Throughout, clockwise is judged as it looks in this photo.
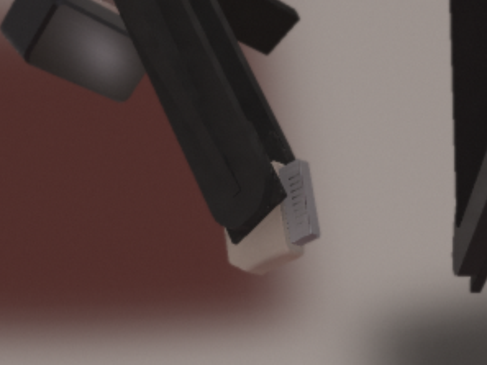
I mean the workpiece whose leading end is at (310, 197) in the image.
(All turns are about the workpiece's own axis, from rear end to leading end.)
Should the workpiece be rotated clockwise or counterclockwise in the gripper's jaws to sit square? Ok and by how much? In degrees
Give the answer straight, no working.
0 degrees
